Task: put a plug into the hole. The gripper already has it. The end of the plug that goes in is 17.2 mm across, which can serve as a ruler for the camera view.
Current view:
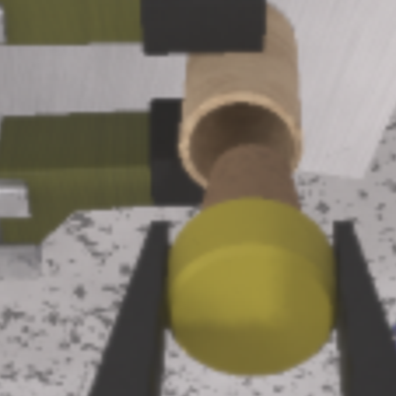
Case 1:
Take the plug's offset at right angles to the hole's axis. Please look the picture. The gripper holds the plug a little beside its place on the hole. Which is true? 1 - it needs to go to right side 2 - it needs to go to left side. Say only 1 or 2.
2
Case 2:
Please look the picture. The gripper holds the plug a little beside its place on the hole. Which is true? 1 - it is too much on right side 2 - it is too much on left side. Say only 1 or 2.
1
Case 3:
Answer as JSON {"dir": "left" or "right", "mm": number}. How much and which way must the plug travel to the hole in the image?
{"dir": "left", "mm": 1.7}
